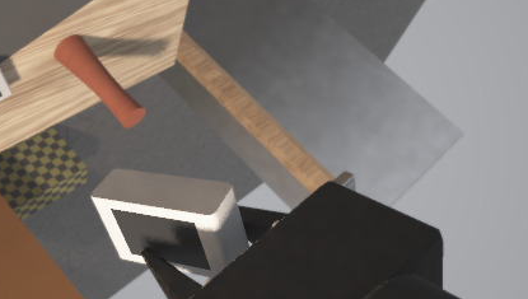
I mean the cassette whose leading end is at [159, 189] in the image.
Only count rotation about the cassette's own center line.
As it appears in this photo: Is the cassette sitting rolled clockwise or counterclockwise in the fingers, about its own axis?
counterclockwise
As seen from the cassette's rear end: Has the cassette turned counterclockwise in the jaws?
no
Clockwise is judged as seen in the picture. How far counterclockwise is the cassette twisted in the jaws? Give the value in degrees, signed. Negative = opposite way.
23
